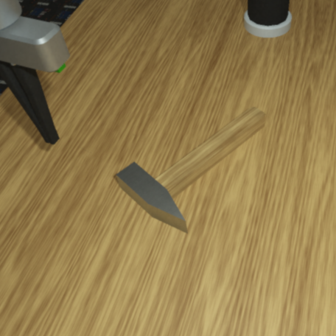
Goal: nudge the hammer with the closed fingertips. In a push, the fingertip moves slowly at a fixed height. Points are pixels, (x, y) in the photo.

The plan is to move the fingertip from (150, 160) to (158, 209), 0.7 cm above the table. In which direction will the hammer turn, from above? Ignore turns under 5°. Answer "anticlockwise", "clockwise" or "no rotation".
no rotation
